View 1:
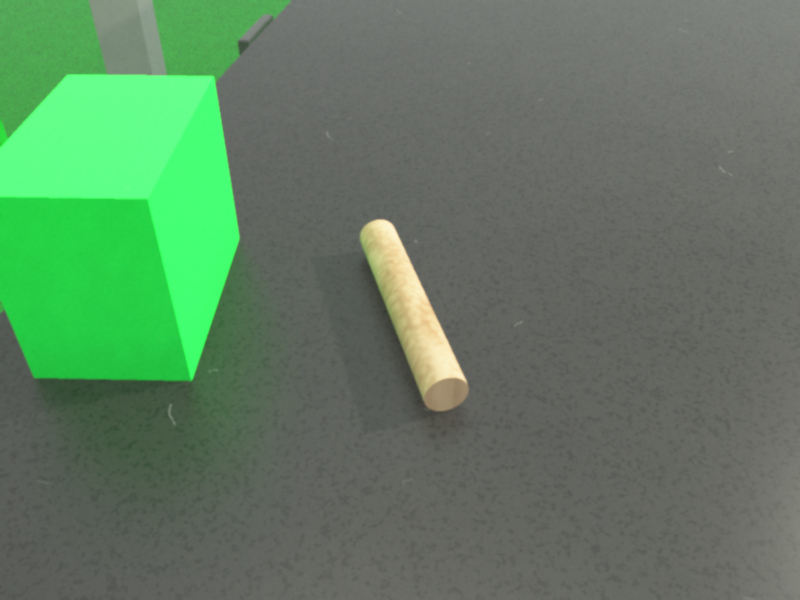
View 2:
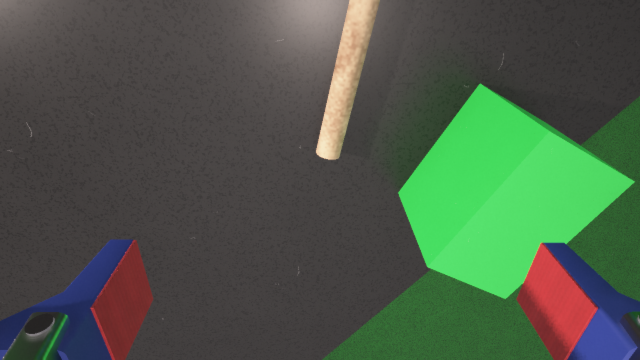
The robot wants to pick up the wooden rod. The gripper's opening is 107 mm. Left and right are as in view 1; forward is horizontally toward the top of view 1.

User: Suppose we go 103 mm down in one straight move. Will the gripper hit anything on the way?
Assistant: No.
